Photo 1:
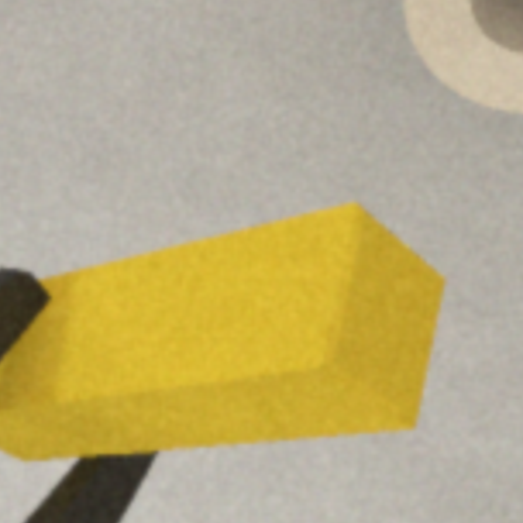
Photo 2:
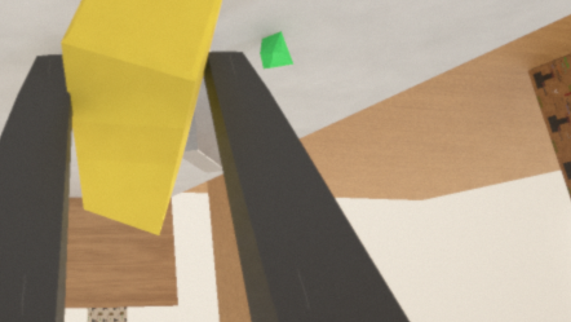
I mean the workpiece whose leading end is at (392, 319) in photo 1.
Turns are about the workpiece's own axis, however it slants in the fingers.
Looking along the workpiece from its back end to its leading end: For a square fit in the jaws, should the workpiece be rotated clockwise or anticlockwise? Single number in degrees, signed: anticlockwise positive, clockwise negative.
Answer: 21
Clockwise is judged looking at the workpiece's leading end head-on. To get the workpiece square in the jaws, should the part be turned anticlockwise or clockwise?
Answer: clockwise
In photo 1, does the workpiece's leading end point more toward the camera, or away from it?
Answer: toward
